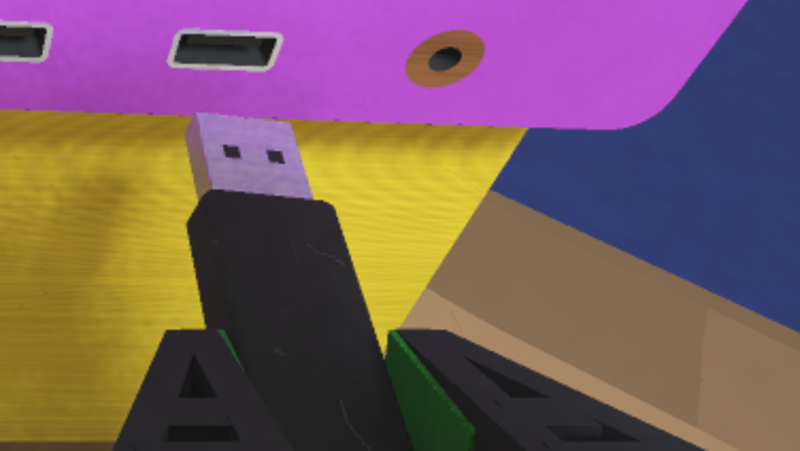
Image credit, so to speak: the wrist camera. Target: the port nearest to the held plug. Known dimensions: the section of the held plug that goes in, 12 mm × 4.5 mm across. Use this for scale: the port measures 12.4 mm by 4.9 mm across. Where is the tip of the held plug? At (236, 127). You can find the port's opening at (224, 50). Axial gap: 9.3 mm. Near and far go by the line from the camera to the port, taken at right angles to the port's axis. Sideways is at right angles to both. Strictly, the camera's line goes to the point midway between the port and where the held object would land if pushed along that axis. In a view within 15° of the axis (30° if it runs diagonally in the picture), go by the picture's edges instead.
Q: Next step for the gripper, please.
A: Tilt the held plug's tail end 5 degrees right and 4 degrees closer to the camera, pivoting on its tip. Roll it 5 degrees counterclockwise, as seen from its tail end. Shift the held plug 2.0 mm right and 3.8 mm closer to the camera. Then guide it straight in.

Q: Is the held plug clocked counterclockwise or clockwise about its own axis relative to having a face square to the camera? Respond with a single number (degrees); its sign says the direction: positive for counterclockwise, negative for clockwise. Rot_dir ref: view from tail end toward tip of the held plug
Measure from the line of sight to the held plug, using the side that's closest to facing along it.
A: -30

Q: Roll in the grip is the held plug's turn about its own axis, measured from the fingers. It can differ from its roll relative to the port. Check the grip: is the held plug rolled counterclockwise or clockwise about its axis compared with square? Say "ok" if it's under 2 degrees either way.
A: clockwise

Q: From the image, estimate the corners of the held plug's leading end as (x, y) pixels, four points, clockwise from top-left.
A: (195, 110), (291, 121), (276, 144), (182, 133)

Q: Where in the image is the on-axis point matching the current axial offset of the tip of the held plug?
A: (245, 102)

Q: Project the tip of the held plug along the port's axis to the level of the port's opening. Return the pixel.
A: (217, 75)

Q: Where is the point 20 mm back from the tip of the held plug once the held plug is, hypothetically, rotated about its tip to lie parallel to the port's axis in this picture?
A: (287, 265)

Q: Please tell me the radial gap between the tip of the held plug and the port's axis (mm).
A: 4.3

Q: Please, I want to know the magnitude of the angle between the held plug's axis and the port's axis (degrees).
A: 6
